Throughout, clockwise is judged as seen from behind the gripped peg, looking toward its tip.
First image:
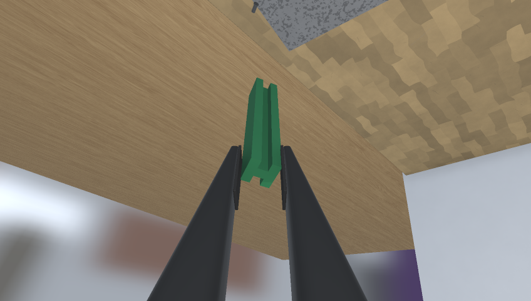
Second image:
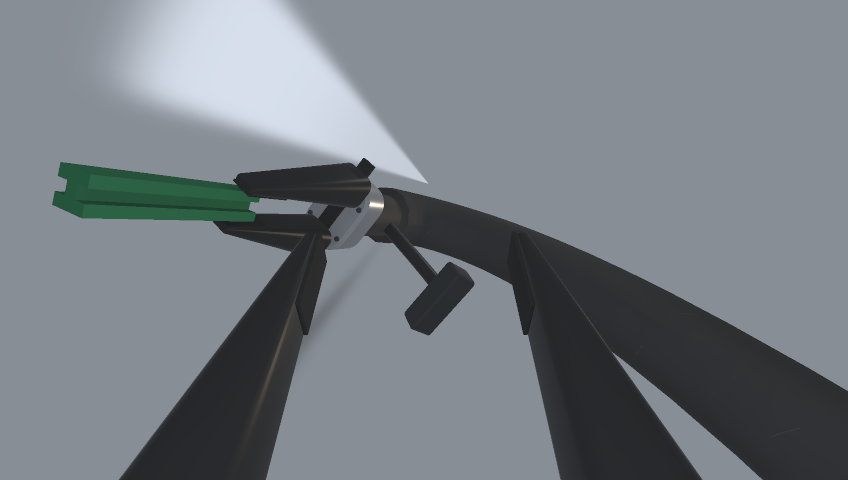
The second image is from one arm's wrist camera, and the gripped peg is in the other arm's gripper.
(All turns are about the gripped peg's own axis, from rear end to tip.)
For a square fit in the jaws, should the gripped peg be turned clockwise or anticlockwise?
Anticlockwise

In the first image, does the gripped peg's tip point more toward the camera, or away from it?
Away

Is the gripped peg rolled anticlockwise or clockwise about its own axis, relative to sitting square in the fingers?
Clockwise
